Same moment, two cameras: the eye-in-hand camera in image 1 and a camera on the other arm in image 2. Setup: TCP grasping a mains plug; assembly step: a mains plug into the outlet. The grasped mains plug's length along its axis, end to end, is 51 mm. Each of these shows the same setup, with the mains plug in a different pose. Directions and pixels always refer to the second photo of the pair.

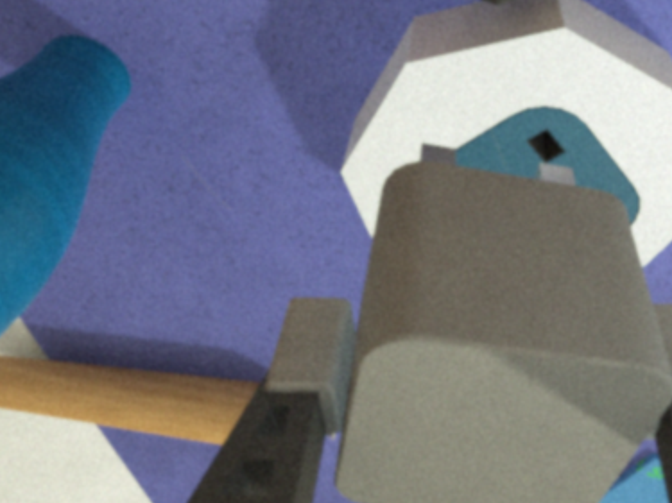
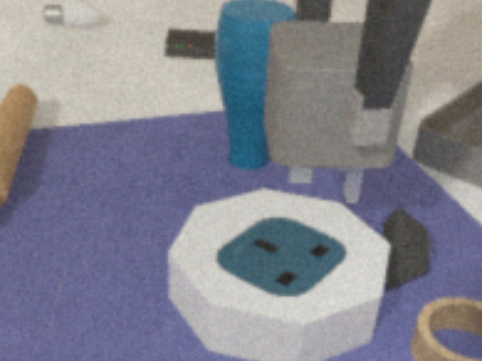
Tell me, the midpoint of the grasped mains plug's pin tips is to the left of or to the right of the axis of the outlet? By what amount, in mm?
right, 10 mm

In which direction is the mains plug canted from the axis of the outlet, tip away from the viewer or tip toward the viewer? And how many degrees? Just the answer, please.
away, 1 degree

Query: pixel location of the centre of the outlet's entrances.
x=282, y=253

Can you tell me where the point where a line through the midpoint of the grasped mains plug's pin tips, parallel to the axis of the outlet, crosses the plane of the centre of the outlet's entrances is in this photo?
x=312, y=229

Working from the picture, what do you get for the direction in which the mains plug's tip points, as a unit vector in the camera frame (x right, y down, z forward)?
[-0.04, 0.74, 0.67]

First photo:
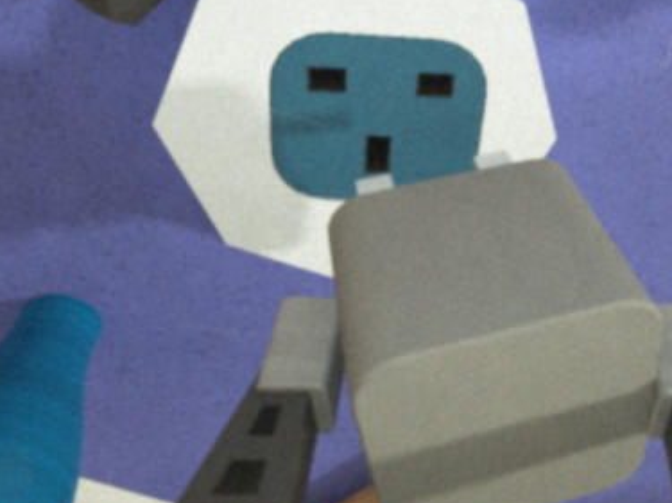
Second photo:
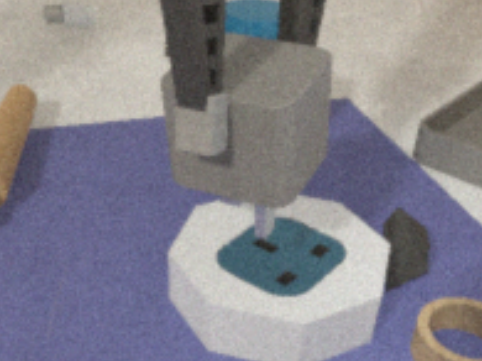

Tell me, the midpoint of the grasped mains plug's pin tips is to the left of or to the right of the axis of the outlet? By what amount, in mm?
left, 12 mm

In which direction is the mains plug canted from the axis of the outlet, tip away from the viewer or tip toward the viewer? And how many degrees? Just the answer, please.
away, 4 degrees

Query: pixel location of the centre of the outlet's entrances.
x=282, y=253

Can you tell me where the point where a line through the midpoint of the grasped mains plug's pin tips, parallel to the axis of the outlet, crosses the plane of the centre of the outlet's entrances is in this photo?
x=248, y=258

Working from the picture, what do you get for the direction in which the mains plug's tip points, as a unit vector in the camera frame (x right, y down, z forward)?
[0.04, 0.72, 0.69]

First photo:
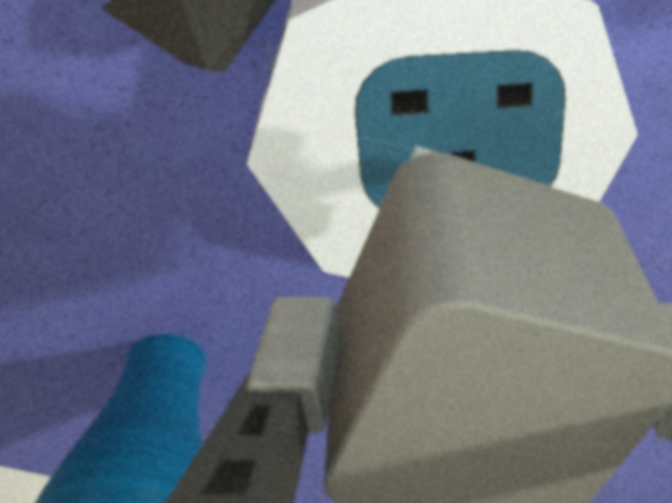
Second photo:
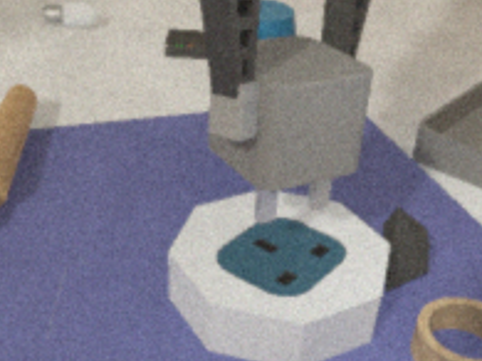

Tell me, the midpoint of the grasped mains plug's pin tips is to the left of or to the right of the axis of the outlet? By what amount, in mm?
left, 4 mm

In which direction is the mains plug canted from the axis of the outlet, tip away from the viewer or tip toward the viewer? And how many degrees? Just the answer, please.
toward, 3 degrees

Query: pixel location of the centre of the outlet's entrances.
x=282, y=253

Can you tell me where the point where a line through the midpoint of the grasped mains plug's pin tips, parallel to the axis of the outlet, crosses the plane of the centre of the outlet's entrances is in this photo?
x=272, y=243

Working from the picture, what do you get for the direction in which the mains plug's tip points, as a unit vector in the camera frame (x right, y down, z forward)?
[-0.05, 0.80, 0.60]

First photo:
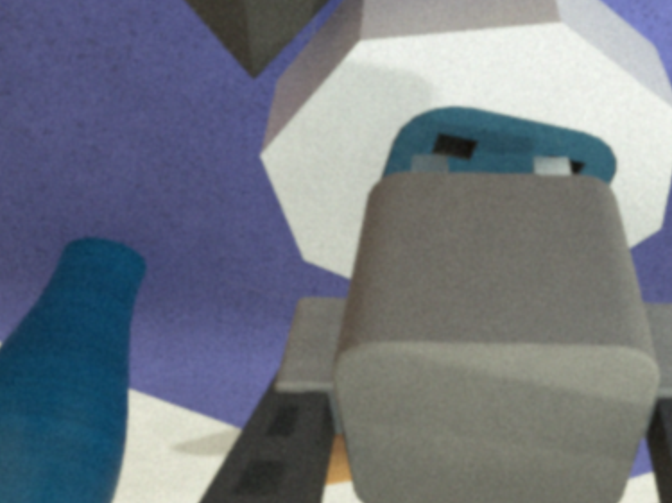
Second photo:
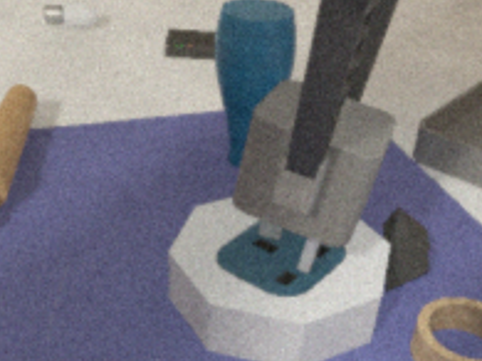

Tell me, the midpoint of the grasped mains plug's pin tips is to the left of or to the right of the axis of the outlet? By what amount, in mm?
right, 2 mm

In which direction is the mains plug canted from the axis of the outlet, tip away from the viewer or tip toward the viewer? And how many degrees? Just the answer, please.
toward, 2 degrees

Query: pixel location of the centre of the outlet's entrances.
x=282, y=253

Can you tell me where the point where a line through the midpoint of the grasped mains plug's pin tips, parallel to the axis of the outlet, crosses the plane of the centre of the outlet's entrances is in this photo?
x=287, y=252

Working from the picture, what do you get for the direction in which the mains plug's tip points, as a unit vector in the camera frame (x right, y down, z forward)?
[-0.21, 0.75, 0.62]

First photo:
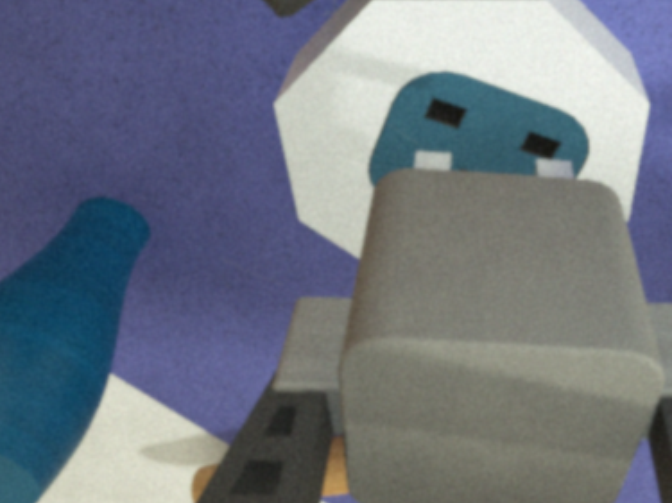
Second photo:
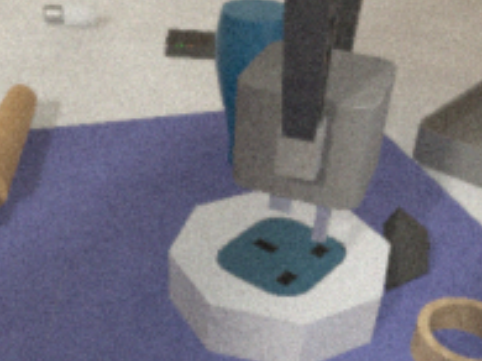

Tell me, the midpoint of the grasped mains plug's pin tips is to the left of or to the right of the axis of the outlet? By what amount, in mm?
right, 5 mm

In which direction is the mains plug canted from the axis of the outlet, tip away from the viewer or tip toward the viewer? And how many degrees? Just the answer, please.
0 degrees

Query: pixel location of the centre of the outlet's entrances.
x=282, y=253

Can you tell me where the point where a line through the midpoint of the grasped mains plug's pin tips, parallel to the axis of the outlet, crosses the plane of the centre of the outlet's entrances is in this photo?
x=295, y=260

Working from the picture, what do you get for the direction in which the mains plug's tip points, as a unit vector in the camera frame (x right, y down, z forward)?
[-0.05, 0.76, 0.65]

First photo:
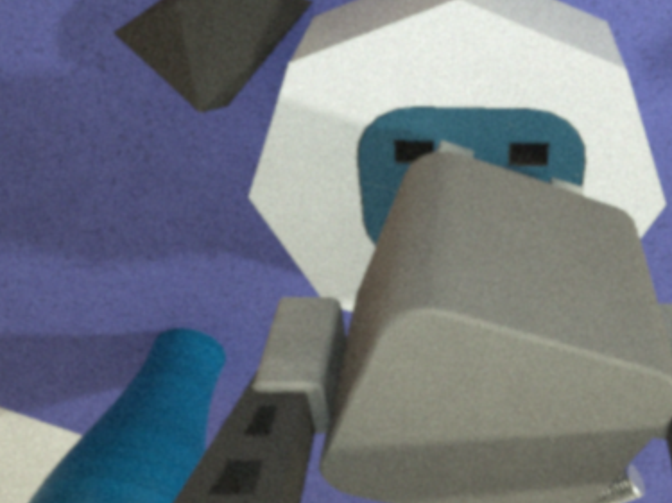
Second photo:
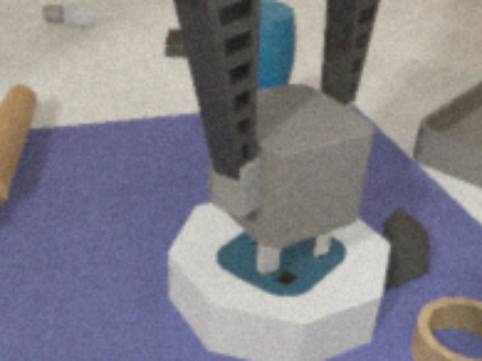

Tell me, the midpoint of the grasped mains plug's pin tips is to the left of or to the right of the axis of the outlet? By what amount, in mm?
left, 2 mm

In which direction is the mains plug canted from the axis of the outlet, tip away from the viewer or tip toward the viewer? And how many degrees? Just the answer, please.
toward, 1 degree

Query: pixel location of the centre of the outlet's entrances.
x=282, y=253

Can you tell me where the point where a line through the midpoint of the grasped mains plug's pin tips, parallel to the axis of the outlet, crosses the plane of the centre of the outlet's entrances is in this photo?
x=276, y=258

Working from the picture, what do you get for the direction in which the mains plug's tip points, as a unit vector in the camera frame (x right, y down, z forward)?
[-0.05, 0.77, 0.64]
